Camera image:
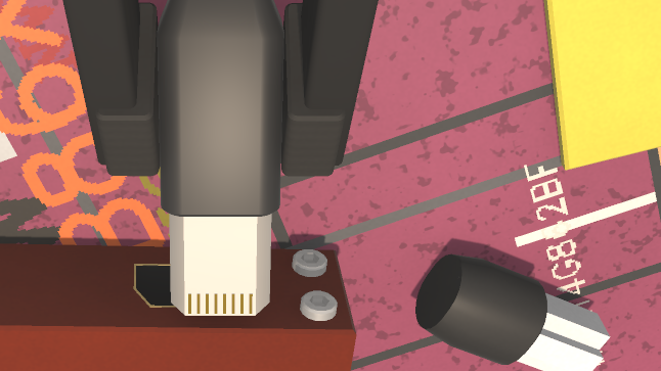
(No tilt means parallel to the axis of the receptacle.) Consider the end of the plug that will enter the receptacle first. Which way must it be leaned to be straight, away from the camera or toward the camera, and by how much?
Away from the camera, 9.3°
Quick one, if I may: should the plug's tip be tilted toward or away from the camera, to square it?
Away
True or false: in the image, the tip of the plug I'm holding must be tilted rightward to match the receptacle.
False
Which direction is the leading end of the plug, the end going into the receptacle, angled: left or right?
right
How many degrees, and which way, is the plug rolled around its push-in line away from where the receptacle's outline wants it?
3.6° clockwise.
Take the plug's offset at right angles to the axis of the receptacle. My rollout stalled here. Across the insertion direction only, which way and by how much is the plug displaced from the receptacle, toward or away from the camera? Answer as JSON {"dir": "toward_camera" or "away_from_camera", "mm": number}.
{"dir": "toward_camera", "mm": 5.1}
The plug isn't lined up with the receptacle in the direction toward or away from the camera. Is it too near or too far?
Too near
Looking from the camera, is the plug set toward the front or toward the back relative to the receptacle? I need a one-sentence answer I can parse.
It is set toward the front.
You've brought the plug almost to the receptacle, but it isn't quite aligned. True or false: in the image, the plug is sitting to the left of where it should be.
False
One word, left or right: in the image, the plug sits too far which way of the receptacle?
right
